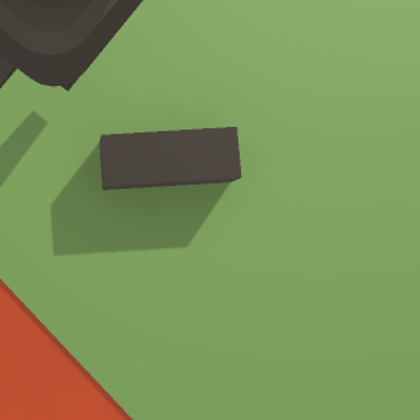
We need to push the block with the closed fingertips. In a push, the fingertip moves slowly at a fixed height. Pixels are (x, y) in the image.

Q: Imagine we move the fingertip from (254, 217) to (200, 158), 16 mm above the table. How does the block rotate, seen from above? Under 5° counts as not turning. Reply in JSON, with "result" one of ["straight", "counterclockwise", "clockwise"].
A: {"result": "counterclockwise"}
